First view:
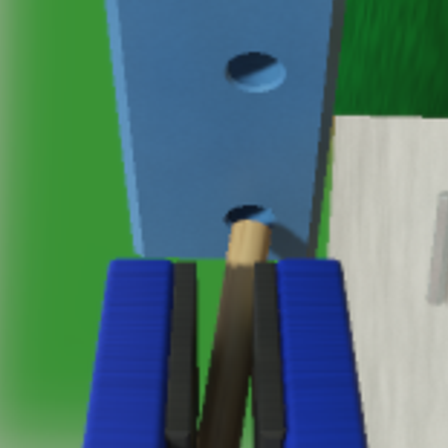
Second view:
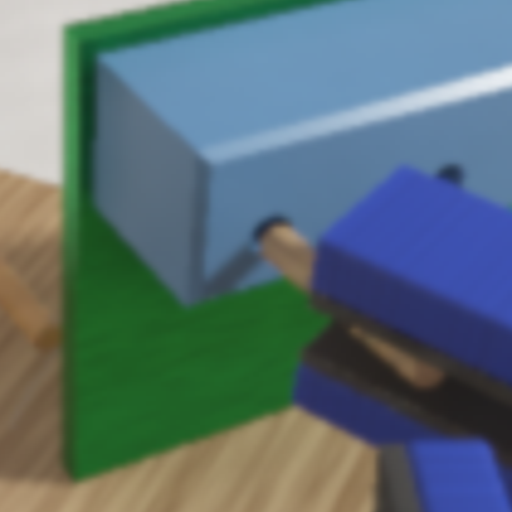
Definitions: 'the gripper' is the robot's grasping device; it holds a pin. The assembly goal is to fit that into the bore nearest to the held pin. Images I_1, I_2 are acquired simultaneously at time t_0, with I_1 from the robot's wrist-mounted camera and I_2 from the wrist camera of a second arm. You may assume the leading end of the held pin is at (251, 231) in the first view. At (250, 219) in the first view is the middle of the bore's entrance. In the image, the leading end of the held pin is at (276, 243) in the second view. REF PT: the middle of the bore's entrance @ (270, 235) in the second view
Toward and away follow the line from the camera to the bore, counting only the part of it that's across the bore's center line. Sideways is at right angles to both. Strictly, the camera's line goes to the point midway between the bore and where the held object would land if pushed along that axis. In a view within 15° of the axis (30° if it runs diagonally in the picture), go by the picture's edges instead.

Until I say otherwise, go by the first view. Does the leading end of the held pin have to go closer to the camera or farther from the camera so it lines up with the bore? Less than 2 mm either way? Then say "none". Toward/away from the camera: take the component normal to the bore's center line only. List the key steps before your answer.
The first view: leading end at (251, 231), bore at (250, 219)
The second view: leading end at (276, 243), bore at (270, 235)
Let g be the gap along the axis, d the offset away from the first view's camera, and s the offset to the right in the first view
s ≈ 0.1 mm
In the first view it looks 1.5 mm out along the axis: 0.84 g + 0.54 d = 1.5
In the second view it looks 1.3 mm out along the axis: 0.75 g - 0.43 d + 0.51 s = 1.3
Solving: g = 1.7 mm, d = 0.1 mm
Answer: none
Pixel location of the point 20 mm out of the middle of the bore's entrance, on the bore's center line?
(246, 359)
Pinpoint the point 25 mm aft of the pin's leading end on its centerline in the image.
(224, 409)
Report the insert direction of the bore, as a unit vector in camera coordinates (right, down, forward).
[0.03, -0.79, 0.61]
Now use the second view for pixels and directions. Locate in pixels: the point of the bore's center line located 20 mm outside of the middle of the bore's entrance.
(356, 318)
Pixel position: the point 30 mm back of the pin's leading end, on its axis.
(413, 353)
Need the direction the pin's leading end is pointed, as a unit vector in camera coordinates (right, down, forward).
[-0.48, -0.45, 0.75]
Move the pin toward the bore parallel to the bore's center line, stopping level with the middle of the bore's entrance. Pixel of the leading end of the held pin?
(269, 236)
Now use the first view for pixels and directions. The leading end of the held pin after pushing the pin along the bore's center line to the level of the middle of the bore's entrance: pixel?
(251, 220)
